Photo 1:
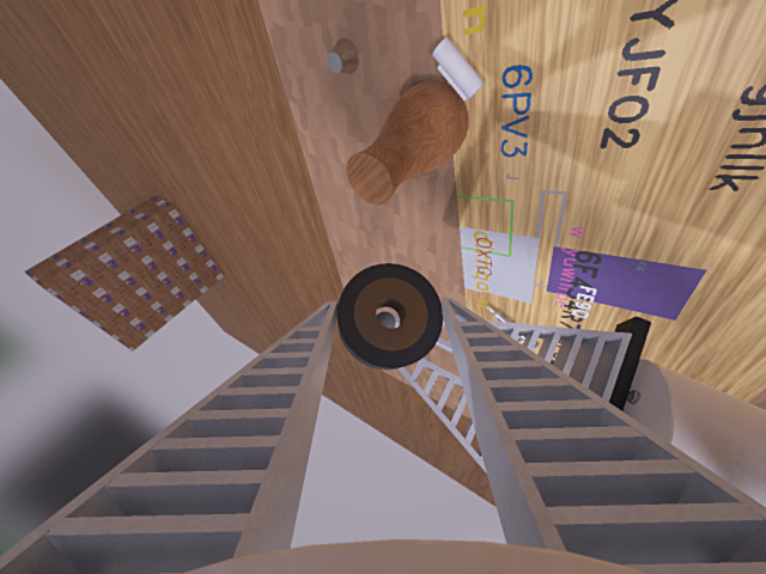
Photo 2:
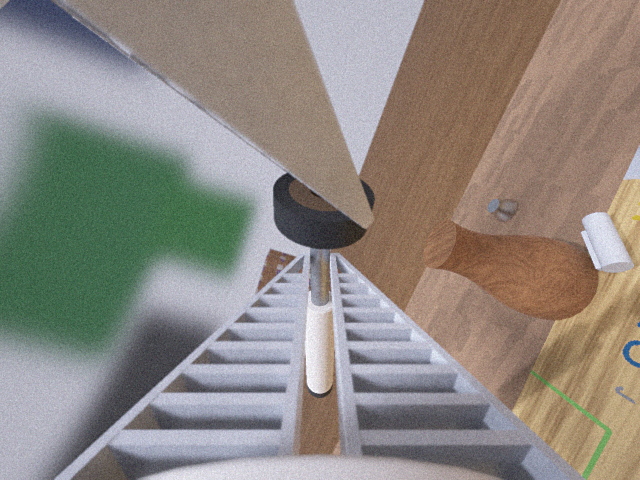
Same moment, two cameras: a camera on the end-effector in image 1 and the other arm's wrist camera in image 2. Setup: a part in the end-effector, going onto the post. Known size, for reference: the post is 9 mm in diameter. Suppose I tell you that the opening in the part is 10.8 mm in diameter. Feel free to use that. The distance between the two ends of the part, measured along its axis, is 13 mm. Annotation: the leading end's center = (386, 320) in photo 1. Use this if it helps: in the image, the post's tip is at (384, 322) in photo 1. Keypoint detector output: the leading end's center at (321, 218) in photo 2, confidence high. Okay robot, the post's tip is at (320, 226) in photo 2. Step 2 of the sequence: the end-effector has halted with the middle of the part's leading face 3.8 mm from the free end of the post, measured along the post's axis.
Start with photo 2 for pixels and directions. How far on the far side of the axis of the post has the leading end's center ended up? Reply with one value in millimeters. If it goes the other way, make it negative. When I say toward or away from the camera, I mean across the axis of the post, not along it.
-0.6
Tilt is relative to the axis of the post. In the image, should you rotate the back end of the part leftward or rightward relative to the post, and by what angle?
Leftward, 5°
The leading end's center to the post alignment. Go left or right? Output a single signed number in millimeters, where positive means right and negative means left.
-0.4
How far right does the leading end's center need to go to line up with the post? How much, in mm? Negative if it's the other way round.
-0.4
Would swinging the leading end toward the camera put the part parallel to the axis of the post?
Yes
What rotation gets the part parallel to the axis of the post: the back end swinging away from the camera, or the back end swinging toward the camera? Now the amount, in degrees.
Away, 8°
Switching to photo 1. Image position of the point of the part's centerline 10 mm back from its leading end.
(390, 314)
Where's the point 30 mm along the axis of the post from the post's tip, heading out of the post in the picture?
(381, 304)
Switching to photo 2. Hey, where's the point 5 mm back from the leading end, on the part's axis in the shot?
(322, 208)
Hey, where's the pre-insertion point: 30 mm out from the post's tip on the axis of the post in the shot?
(320, 152)
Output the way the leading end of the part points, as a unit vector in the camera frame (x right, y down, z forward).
[-0.09, 0.75, 0.66]
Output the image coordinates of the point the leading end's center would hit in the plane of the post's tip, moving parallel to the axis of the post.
(321, 226)
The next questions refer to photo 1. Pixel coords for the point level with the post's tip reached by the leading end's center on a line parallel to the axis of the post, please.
(386, 322)
